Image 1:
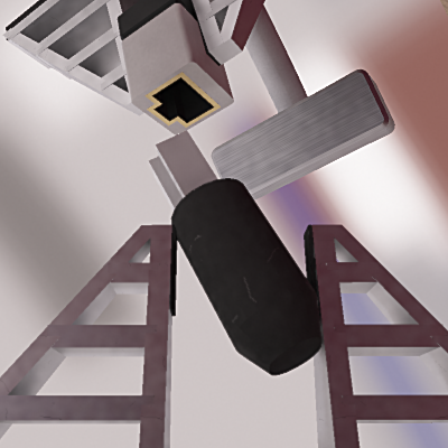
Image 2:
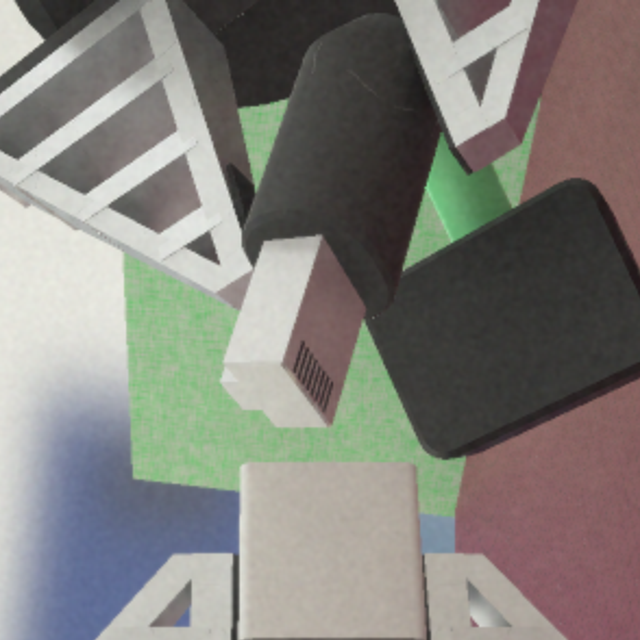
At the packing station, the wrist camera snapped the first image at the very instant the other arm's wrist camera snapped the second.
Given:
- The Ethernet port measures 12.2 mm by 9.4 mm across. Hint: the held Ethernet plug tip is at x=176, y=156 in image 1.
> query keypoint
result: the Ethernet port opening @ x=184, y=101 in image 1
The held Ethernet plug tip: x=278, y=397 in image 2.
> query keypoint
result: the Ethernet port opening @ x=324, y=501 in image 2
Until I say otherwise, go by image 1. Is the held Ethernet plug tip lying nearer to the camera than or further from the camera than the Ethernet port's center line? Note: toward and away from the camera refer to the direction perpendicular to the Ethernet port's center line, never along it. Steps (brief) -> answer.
Image 1: leading end at x=176, y=156, Ethernet port at x=184, y=101
Image 2: leading end at x=278, y=397, Ethernet port at x=324, y=501
Let g be the gap along the axis, d the offset away from image 1's camera, and s the offset to the right in image 1
s ≈ -3.8 mm
In image 1 it looks 9.8 mm out along the axis: 0.76 g + 0.65 d + 0.01 s = 9.8
In image 2 it looks -4.3 mm across the axis (right is positive): -0.41 d + 0.91 s = -4.3
Solving: g = 11.2 mm, d = 2.1 mm
Answer: Further
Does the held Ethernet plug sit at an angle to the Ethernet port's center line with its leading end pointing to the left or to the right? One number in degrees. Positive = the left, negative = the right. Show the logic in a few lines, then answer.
Leading end at x=176, y=156
30 mm back along its center line: x=248, y=276
If it were straight, that would be at x=206, y=299
The difference has a component of 45.2 px to the right
At about 5.95 px/mm, that's 45.2 / 5.95 = 7.6 mm
Its back end leans asin(7.6 / 30) = 15° that way, so its leading end points to the left
Answer: 15
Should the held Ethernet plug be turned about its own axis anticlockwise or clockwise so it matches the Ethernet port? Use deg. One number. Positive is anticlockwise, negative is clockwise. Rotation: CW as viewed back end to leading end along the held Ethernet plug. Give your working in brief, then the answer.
Across its leading end, its midline runs from x=156, y=165 to x=196, y=147
Matched to the Ethernet port, that would run from x=160, y=170 to x=192, y=141
So it's rolled about 27° clockwise
Answer: 27
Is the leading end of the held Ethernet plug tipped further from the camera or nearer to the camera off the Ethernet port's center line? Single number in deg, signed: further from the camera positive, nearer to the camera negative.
6
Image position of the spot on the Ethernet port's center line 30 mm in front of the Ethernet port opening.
x=214, y=231
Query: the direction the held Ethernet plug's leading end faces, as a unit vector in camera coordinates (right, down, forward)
[-0.43, -0.73, 0.53]
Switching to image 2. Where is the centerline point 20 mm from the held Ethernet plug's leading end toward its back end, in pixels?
x=329, y=235
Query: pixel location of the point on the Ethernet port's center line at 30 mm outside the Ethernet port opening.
x=318, y=242
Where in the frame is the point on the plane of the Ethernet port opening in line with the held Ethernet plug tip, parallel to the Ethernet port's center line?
x=278, y=501
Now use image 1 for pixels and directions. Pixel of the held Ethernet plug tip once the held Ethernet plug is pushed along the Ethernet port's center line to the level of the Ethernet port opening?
x=167, y=111
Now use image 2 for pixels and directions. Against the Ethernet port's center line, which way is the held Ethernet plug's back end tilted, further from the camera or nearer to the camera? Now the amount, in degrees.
1° nearer
